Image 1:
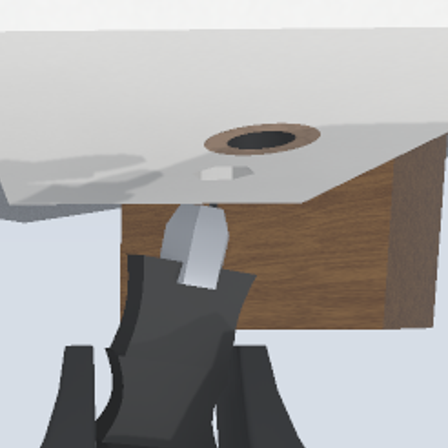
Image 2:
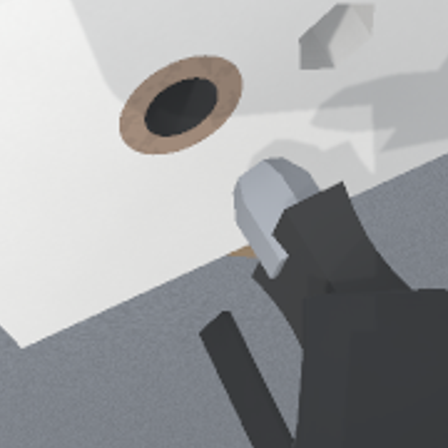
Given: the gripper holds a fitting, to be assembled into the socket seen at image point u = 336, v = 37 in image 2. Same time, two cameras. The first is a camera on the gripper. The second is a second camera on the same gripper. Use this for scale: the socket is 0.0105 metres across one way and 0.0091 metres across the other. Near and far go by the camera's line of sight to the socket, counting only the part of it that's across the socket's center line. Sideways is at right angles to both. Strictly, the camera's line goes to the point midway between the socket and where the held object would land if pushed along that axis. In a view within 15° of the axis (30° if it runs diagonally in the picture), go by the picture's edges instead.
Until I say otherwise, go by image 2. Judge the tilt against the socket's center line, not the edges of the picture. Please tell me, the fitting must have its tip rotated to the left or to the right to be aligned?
To the right.

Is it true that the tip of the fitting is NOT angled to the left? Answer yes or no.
no

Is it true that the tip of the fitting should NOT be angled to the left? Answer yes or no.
yes

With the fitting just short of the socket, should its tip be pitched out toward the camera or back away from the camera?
Back away from the camera

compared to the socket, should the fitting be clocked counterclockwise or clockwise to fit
counterclockwise

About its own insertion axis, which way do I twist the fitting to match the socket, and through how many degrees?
Counterclockwise, through 13 degrees.

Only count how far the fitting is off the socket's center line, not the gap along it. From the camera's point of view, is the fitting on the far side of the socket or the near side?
The far side

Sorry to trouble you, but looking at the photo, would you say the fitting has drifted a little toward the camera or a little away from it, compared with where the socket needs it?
away

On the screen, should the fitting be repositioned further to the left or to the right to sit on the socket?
It should be repositioned further to the right.

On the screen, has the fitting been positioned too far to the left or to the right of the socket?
It has been positioned too far to the left.

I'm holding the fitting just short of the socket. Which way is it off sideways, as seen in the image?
Left.
